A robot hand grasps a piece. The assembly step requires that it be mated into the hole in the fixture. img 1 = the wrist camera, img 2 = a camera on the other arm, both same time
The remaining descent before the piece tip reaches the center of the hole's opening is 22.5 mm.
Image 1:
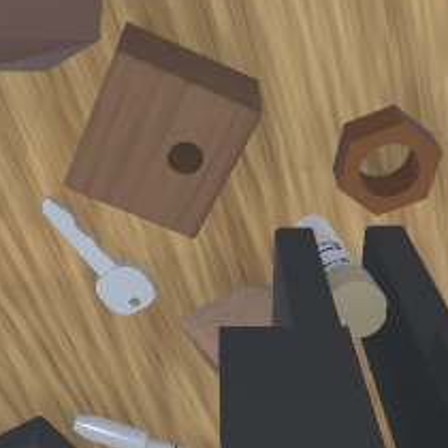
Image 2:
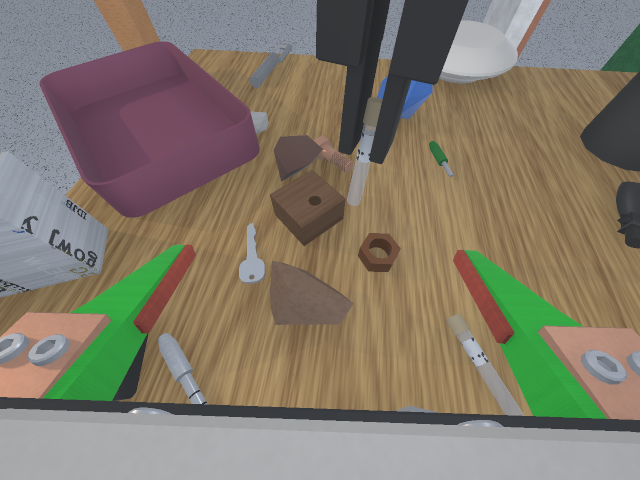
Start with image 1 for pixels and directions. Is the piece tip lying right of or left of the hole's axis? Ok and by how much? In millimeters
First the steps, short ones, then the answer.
Leading end at x=312, y=230, hole at x=185, y=159
Gap along the axis ≈ 22.5 mm
Pushed straight in, it lands at x=303, y=187
Its miss has a component of 115.4 px right
Scale that way ≈ 3.75 px/mm
Offset = 115.4 / 3.75 = 30.8 mm
Answer: Right, 30.8 mm
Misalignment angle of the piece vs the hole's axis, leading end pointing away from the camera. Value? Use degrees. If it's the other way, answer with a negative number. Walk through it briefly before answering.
If it were straight, the piece would be seen about 32° from end-on
It's seen about 15° from end-on
Its tail end leans 32 - 15 = 17° towards the camera, so its leading end points away from the camera
Answer: 17
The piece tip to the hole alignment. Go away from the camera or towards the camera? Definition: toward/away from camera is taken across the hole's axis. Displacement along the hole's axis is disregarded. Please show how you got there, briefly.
Image 1: leading end at x=312, y=230, hole at x=185, y=159
Image 2: leading end at x=353, y=202, hole at x=314, y=200
Let g be the gap along the axis, d the offset away from image 1's camera, and s the offset to the right in image 1
s ≈ 30.7 mm
In image 1 it looks 14.6 mm out along the axis: 0.43 g + 0.89 d - 0.17 s = 14.6
In image 2 it looks -2.3 mm out along the axis: 0.65 g - 0.7 d - 0.29 s = -2.3
Solving: g = 22.5 mm, d = 11.4 mm
Answer: Towards
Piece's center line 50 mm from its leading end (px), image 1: x=348, y=294
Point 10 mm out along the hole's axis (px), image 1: x=184, y=175
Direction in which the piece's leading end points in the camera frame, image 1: [0.10, -0.28, 0.95]
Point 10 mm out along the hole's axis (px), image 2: x=314, y=191
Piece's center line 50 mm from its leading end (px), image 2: x=373, y=118
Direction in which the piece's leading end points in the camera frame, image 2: [-0.12, 0.74, 0.66]
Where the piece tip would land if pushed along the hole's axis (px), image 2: x=349, y=223
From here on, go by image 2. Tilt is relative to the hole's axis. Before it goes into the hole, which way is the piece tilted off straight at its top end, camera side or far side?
Far side
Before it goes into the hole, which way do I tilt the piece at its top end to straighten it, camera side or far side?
Camera side
